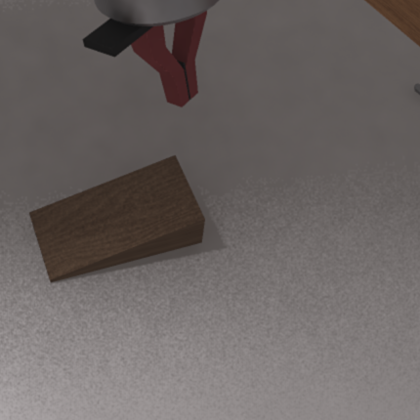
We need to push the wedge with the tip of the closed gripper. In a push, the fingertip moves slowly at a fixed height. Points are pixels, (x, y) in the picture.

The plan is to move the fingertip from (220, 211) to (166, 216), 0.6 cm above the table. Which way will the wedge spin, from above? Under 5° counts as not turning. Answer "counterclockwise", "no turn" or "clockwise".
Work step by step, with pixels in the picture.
In the picture, it goes mostly left.
The center of mass is at (134, 215).
The push's line passes through the center of mass.
Pushing left, through the center of mass, slides it with almost no turn.
Answer: no turn
